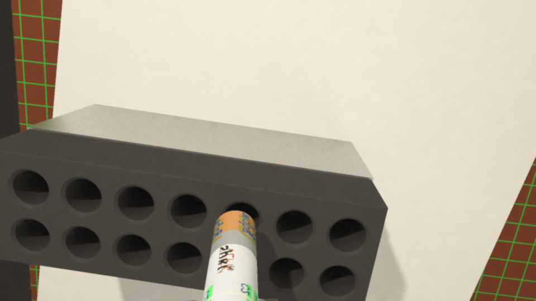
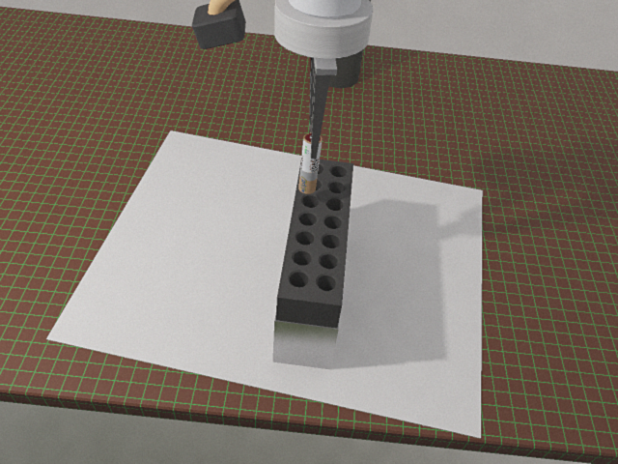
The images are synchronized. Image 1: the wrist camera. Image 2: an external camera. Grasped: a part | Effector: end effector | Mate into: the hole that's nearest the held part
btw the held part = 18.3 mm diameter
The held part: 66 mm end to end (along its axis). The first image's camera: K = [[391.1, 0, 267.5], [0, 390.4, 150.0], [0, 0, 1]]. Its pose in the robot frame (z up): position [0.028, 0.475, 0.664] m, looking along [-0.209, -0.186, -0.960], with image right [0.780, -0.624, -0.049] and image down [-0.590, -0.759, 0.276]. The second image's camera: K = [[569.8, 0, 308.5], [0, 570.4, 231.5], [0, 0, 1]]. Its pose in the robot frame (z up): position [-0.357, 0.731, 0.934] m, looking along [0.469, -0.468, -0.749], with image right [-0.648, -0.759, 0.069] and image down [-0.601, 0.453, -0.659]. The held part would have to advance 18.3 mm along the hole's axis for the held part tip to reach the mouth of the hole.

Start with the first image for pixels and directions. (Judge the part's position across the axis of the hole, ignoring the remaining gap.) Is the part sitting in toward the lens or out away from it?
in

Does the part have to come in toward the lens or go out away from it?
out

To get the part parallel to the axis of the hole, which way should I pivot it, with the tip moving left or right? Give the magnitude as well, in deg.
5.8 degrees right
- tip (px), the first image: [235, 228]
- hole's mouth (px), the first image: [241, 221]
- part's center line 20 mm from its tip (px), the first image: [233, 252]
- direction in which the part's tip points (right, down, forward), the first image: [-0.05, -0.30, 0.95]
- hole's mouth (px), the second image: [310, 200]
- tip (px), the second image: [307, 188]
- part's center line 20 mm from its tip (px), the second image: [308, 173]
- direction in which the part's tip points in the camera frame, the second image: [-0.09, 0.73, 0.68]
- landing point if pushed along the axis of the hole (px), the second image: [306, 200]
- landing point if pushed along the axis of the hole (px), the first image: [240, 211]

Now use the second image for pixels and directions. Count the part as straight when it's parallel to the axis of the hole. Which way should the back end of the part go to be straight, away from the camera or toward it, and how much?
Toward the camera, 5.7 degrees.

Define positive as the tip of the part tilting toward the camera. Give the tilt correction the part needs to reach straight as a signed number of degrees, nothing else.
-5.7
